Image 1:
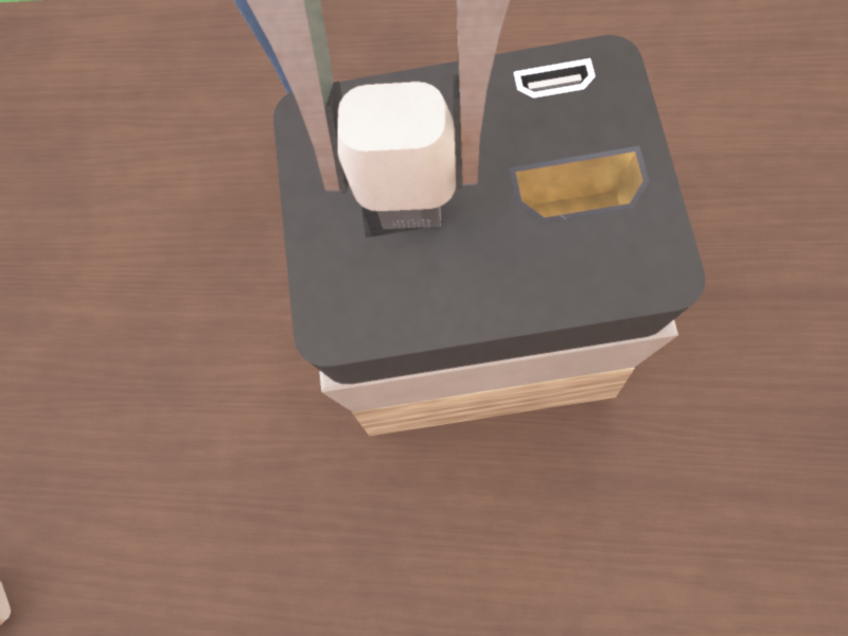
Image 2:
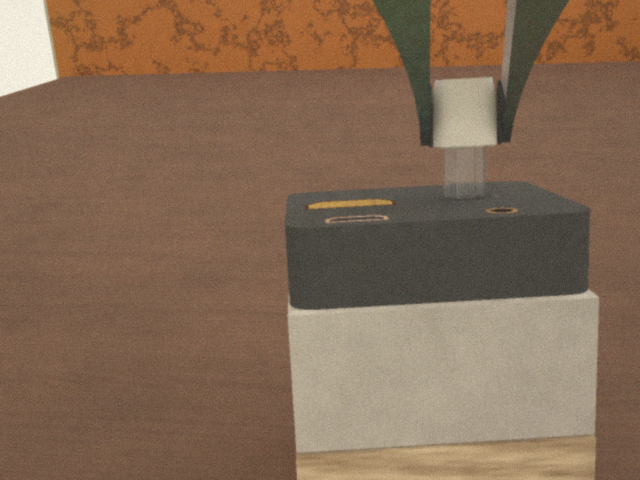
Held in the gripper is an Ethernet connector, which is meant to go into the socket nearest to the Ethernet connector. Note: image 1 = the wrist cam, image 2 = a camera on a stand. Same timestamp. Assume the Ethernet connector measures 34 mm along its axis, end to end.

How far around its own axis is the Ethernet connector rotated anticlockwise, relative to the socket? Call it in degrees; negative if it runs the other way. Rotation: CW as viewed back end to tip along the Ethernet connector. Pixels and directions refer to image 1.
-7.6
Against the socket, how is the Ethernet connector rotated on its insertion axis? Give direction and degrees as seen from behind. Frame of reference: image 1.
Clockwise 7.6°
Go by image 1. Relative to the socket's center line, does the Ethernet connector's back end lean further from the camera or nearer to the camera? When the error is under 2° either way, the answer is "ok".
ok
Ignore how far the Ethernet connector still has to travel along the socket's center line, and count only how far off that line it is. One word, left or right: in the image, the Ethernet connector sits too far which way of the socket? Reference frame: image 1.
right
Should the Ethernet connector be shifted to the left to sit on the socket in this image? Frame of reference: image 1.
Yes
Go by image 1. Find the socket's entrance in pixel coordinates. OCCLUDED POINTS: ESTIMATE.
[392, 217]
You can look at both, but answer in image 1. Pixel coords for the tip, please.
[411, 213]
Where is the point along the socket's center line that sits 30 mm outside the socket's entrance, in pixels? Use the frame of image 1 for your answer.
[368, 137]
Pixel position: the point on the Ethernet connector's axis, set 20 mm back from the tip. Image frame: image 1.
[401, 164]
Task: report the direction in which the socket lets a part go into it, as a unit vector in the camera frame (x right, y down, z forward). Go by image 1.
[0.07, 0.26, 0.96]
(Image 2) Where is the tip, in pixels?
[464, 196]
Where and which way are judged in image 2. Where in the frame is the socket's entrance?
[478, 196]
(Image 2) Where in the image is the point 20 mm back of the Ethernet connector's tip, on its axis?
[463, 129]
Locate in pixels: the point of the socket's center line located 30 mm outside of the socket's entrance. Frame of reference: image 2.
[477, 94]
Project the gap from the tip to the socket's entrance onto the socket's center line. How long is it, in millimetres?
0 mm
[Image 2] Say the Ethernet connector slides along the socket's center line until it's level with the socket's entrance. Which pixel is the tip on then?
[464, 197]
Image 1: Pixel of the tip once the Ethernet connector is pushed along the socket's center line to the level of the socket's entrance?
[411, 213]
